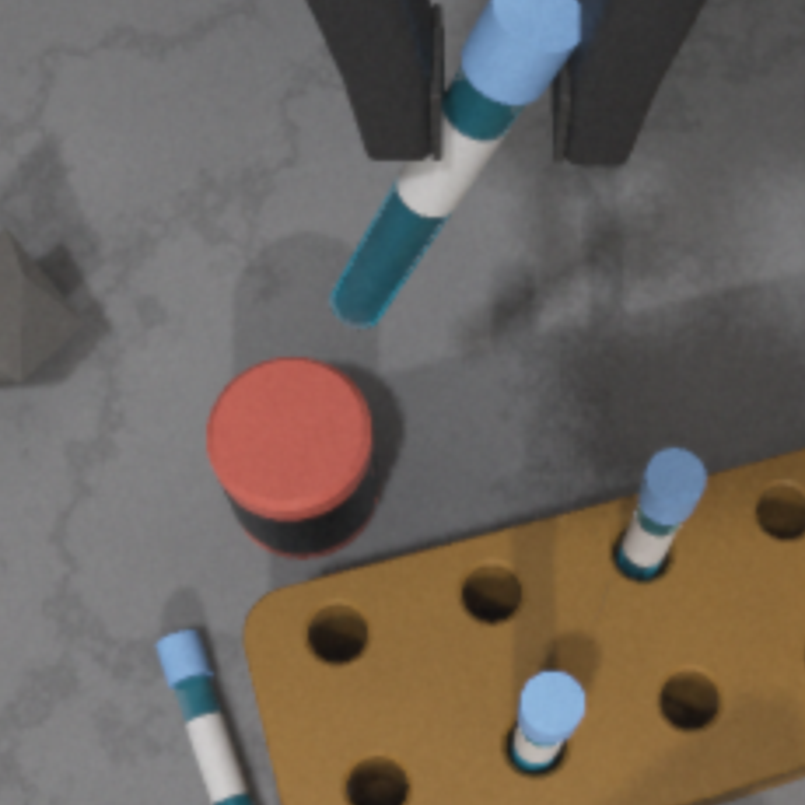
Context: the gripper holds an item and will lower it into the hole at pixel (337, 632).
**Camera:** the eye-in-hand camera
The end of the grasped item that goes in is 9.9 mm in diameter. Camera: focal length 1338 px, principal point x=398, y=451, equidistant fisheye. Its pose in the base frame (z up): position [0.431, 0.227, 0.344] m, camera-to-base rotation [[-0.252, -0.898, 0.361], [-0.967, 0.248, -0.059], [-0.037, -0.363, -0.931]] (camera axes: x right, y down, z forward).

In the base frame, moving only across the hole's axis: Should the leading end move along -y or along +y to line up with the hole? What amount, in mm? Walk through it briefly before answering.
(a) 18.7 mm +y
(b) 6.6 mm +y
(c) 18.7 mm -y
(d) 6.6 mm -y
Move right ≈ -17.3 mm, along [-0.04, -1.00, 0.00]
Move farther from the camera ≈ -35.7 mm, along [1.00, -0.04, 0.00]
y: -17.3 × -1.0 + -35.7 × -0.04 = 18.7 mm
Answer: a
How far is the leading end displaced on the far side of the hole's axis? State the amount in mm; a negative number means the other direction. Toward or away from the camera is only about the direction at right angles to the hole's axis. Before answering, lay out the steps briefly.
Leading end at x=355, y=306, hole at x=337, y=632
Gap along the axis ≈ 83.0 mm
Pushed straight in, it lands at x=379, y=471
Its miss has a component of 148.7 px farther from the camera
Scale that way ≈ 4.17 px/mm
Offset = 148.7 / 4.17 = 35.7 mm
Answer: 35.7
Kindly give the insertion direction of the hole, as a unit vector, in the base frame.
[0.00, 0.00, -1.00]
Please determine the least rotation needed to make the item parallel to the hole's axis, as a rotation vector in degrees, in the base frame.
[-17, 7, 0]
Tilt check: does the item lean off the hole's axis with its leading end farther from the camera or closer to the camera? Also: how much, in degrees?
Farther, 7 degrees
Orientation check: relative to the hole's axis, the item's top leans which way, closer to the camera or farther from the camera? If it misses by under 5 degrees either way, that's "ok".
Closer
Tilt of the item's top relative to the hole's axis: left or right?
Right
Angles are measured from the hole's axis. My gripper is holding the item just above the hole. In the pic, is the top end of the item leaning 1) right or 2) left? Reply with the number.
1
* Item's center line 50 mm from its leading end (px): x=442, y=166
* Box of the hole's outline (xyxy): [307, 603, 367, 661]
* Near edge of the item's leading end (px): x=360, y=329
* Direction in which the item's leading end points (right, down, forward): [-0.28, 0.31, 0.91]
